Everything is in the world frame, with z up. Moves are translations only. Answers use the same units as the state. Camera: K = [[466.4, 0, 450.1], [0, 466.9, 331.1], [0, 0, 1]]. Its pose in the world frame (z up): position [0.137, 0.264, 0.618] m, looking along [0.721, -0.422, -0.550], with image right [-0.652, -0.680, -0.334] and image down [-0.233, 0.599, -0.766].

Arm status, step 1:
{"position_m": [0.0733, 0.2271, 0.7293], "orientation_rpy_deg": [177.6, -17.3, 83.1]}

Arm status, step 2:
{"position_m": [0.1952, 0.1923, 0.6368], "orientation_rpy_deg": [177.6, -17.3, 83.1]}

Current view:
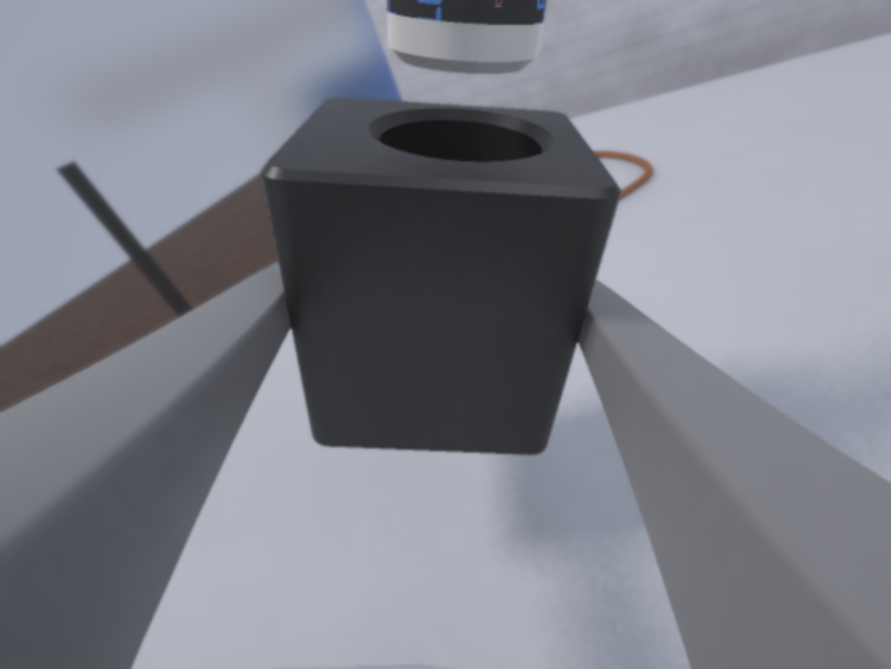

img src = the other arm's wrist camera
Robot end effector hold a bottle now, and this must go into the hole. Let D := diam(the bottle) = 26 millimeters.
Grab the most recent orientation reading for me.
[177.6, -17.3, 83.1]

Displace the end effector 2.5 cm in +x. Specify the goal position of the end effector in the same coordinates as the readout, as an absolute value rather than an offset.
[0.2202, 0.1923, 0.6368]

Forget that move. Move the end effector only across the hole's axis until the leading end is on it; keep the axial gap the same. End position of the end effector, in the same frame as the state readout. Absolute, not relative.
[0.1956, 0.1909, 0.6366]
